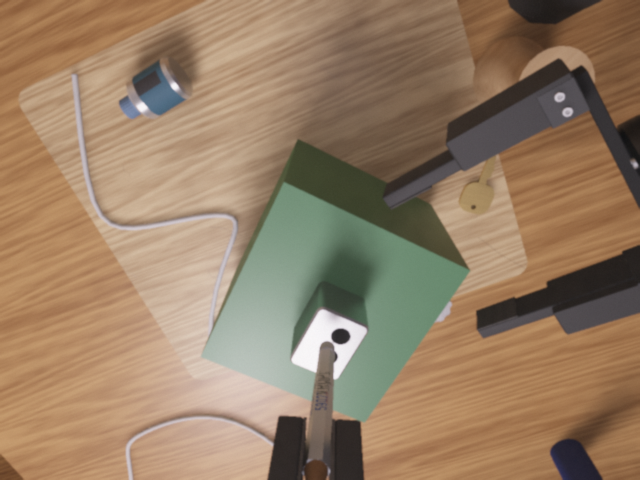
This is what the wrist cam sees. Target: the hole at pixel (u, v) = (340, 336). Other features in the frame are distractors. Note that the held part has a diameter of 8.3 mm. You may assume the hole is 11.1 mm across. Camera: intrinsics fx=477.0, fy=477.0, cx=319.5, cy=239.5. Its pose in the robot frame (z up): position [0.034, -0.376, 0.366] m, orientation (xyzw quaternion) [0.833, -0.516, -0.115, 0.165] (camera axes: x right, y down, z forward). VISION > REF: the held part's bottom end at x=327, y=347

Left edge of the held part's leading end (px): x=321, y=347
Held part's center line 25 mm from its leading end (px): x=325, y=364
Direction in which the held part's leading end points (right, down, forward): [0.04, -0.09, 1.00]
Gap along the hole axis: 11.3 mm
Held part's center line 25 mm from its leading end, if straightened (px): x=326, y=379
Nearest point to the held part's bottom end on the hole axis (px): x=341, y=349
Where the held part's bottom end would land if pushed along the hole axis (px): x=327, y=335
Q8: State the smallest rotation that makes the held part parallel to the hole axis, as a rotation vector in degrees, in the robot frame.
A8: [9, -16, 0]
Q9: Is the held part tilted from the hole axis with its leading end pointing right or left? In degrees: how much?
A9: 1° right
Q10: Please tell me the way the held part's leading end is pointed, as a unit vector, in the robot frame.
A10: [-0.27, -0.16, -0.95]
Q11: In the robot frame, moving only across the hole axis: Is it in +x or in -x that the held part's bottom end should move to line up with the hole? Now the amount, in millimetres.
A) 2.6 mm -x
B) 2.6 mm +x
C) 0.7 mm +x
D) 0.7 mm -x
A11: B
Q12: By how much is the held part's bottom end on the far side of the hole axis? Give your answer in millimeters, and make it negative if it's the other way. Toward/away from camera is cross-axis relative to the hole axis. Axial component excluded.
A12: -0.8
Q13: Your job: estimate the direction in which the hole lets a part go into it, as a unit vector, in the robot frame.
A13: [0.00, 0.00, -1.00]
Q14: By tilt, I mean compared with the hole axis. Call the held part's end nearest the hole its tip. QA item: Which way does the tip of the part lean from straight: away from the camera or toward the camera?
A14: The tip leans 18° away from the camera.
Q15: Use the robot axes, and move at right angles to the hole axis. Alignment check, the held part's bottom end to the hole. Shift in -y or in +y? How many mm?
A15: 6.8 mm -y
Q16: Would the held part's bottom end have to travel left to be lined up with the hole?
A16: No
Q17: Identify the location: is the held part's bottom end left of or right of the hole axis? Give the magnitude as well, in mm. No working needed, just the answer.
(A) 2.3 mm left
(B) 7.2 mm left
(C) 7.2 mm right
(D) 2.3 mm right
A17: B
